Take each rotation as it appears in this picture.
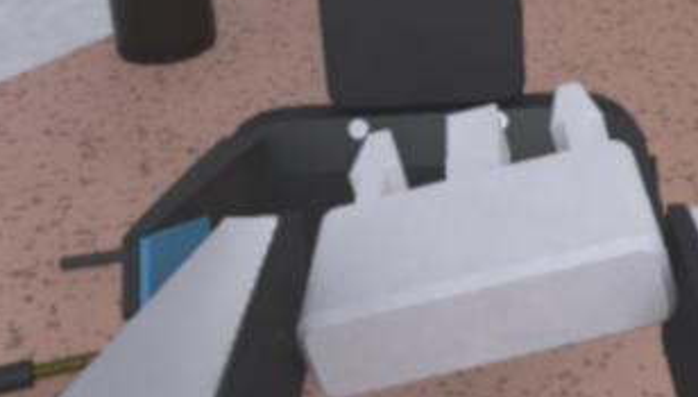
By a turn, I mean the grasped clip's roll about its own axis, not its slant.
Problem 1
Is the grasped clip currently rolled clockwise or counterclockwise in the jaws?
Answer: Counterclockwise
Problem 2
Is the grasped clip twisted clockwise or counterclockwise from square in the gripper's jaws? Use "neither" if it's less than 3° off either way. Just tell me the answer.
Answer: Counterclockwise
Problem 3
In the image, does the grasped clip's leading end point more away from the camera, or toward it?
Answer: Away
